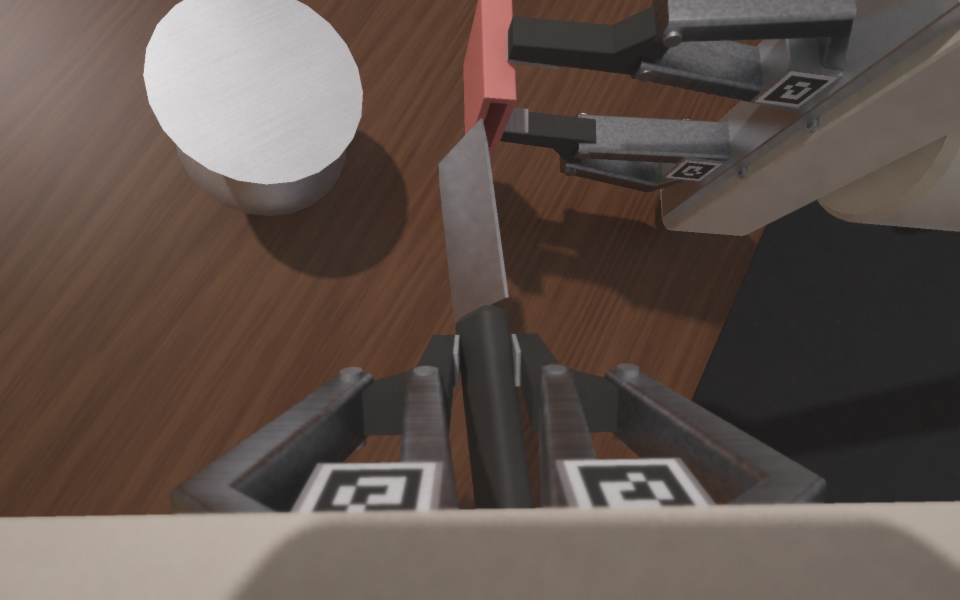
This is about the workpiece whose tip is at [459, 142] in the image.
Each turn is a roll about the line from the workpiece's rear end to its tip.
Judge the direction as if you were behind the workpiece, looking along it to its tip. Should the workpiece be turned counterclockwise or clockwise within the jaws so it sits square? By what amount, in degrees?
Counterclockwise, 31°
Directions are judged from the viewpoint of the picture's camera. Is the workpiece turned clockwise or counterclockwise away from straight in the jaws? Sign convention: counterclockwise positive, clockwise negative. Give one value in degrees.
-31
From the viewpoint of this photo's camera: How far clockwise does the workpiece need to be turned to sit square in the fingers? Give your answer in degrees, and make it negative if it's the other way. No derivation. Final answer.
-31
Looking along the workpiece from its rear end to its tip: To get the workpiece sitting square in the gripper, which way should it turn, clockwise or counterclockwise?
Counterclockwise
